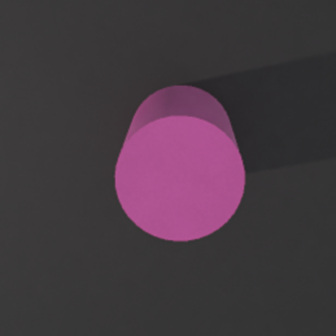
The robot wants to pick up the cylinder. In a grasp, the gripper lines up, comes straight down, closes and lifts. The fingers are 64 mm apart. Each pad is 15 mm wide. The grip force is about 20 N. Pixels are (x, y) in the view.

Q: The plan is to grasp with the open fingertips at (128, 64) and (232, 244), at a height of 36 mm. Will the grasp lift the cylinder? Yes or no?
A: Yes
